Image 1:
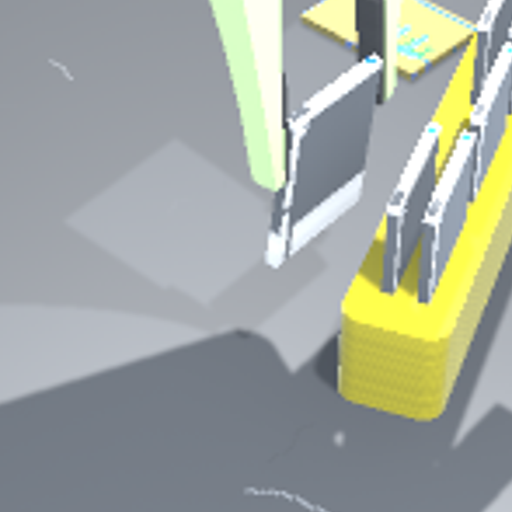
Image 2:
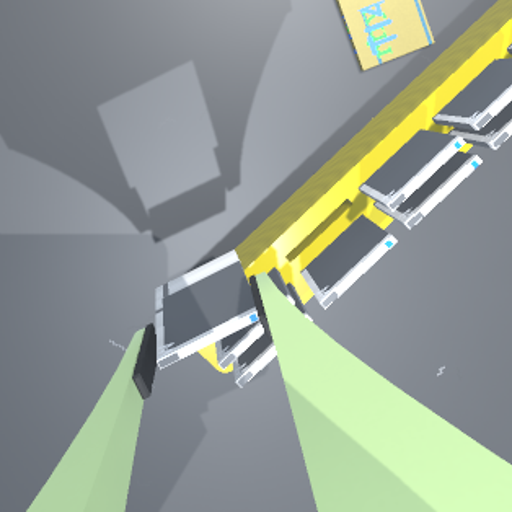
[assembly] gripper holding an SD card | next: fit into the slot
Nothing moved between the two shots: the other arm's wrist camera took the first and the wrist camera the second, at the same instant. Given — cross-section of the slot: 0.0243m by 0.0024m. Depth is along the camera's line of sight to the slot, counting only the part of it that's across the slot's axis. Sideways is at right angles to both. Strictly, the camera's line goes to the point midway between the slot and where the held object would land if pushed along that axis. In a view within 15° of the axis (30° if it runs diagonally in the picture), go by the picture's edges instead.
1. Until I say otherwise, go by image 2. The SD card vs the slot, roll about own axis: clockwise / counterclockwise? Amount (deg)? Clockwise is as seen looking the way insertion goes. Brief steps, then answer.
Across its leading end, its midline runs from [157, 291] to [235, 252]
Matched to the slot, that would run from [165, 301] to [228, 242]
So it's rolled about 18° clockwise
Answer: clockwise, 18 deg

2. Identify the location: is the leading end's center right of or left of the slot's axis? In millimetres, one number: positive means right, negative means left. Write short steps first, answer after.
Leading end at [196, 272], slot at [318, 230]
Gap along the axis ≈ 2.4 mm
Pushed straight in, it lands at [196, 268]
Its miss has a component of 127.2 px left
Scale that way ≈ 3.56 px/mm
Offset = 127.2 / 3.56 = 35.7 mm
Answer: -35.7

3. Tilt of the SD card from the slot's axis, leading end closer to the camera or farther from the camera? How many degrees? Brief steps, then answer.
Leading end at [196, 272]
30 mm back along its center line: [209, 334]
If it were straight, that would be at [200, 326]
The difference has a component of 10.5 px farther from the camera
At about 4.52 px/mm, that's 10.5 / 4.52 = 2.3 mm
Its back end leans asin(2.3 / 30) = 4° that way, so its leading end points closer to the camera
Answer: closer, 4 deg

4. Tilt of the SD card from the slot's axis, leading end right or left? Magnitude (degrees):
left, 2 deg
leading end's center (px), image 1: [313, 230]
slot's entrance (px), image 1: [451, 154]
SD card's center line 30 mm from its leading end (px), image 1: [333, 97]
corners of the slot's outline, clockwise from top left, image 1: [463, 116], [475, 119], [440, 195], [427, 192]
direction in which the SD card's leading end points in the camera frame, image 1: [-0.13, 0.78, 0.61]
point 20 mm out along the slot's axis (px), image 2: [342, 255]
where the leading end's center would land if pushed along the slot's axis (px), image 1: [313, 241]

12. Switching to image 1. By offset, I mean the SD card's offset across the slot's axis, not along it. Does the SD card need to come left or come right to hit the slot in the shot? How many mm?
Right, 23.9 mm

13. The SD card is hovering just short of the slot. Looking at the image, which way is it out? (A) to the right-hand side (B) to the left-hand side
B
